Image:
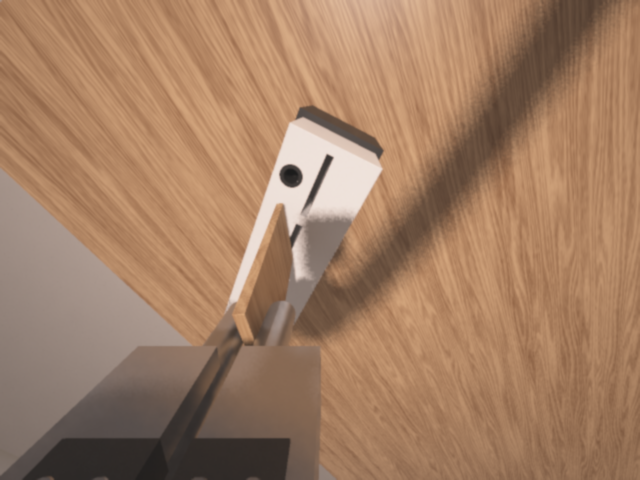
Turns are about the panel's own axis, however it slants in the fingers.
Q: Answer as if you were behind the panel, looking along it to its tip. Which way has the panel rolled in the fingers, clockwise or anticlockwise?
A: Anticlockwise

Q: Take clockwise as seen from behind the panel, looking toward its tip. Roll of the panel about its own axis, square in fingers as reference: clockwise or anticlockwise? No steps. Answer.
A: Anticlockwise

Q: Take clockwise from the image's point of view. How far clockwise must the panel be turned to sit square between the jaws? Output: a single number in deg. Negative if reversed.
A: 4
